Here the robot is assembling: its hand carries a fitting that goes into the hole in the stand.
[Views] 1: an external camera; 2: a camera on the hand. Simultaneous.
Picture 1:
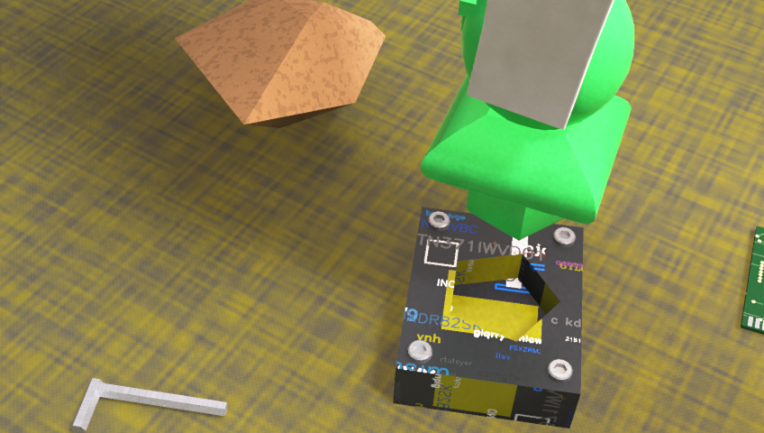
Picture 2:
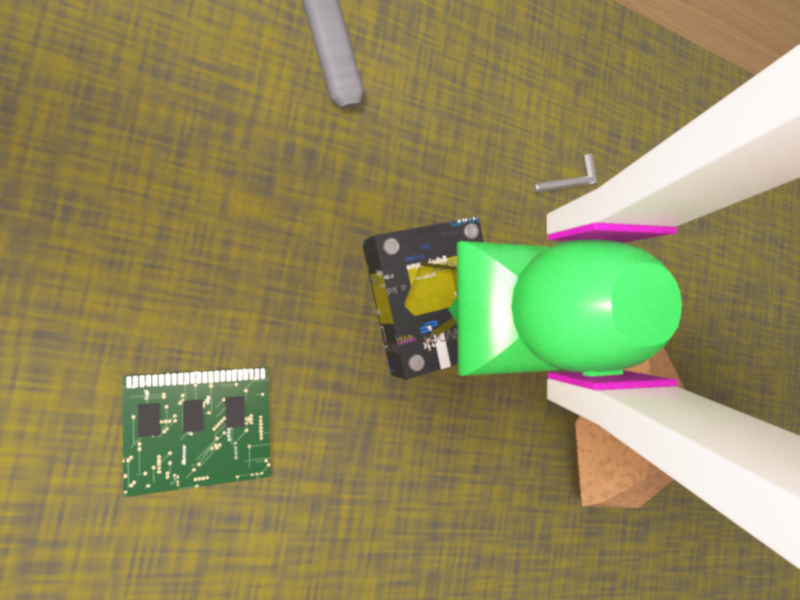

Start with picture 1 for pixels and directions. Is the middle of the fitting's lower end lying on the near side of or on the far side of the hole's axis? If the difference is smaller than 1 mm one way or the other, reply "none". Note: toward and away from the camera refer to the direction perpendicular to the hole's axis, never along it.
Far side
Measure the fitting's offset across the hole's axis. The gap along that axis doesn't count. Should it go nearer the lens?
Yes
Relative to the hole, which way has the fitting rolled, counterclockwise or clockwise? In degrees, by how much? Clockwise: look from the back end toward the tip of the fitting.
13° clockwise
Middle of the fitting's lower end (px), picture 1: (516, 202)
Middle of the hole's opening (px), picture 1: (501, 293)
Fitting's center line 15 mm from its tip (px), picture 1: (524, 159)
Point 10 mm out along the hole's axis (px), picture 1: (505, 270)
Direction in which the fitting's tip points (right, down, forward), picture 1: [-0.03, 0.68, 0.74]
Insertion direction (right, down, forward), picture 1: [-0.03, 0.68, 0.74]
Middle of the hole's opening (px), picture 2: (440, 296)
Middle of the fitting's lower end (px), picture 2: (482, 309)
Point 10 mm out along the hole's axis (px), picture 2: (451, 295)
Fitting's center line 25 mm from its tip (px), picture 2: (526, 308)
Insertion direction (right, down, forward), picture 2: [-0.37, 0.03, 0.93]
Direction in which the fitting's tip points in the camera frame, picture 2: [-0.37, 0.03, 0.93]
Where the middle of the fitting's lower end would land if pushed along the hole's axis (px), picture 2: (443, 310)
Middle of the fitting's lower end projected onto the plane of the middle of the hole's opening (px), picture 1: (502, 277)
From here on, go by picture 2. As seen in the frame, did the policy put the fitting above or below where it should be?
Below
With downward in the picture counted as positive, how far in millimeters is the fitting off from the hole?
+5.7 mm
